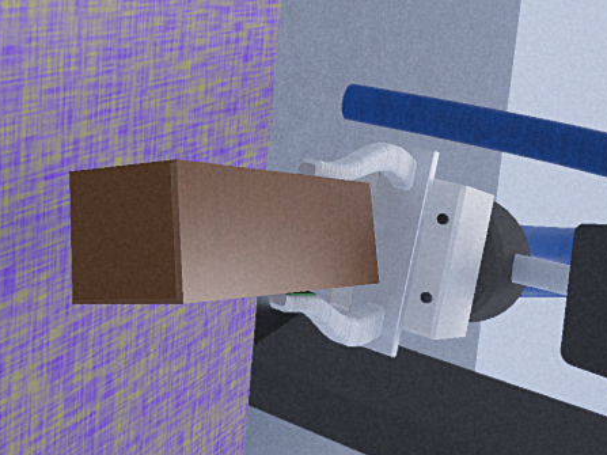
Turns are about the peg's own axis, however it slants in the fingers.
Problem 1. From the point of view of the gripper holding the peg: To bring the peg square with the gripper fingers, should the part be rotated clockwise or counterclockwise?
Counterclockwise
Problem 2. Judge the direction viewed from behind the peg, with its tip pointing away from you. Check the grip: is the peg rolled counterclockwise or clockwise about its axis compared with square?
Clockwise
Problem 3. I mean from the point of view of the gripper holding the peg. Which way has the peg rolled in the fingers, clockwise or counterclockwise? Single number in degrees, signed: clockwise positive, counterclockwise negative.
17.2
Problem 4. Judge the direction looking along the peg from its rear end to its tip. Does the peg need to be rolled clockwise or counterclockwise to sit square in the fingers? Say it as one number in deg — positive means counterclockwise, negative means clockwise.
17.2
